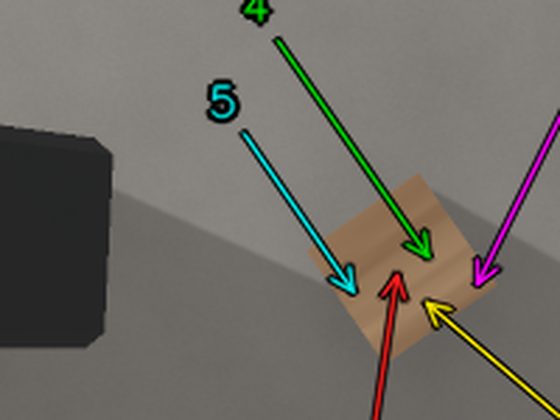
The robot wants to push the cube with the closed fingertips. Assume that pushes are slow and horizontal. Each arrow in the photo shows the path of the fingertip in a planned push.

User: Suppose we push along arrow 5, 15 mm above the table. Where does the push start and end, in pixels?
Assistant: From (244, 133) to (352, 291)

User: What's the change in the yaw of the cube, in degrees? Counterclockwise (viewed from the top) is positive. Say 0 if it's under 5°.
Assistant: 36
